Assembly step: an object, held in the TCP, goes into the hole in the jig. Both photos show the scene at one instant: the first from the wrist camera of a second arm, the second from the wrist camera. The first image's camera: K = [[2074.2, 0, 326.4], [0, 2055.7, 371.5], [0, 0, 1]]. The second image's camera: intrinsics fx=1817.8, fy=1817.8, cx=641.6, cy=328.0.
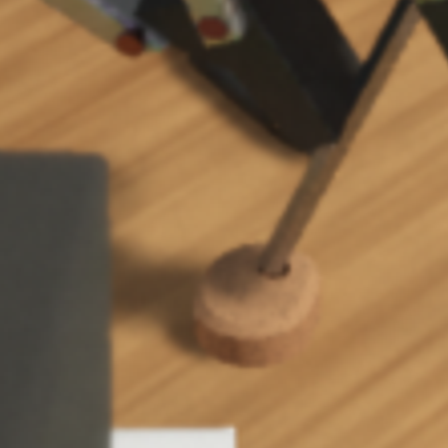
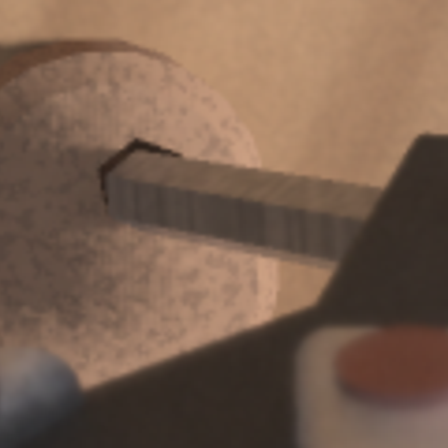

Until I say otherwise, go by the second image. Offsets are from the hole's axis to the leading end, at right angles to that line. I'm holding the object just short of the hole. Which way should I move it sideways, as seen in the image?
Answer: Right.
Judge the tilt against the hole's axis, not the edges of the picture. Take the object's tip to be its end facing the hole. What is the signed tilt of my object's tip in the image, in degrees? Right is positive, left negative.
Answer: -24°
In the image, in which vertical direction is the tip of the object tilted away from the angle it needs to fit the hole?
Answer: Down
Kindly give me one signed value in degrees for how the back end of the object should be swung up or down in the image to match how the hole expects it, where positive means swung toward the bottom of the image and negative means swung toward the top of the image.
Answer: +3°
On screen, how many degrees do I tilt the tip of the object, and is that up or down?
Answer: 3°, up
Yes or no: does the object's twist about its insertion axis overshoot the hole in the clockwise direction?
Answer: Yes
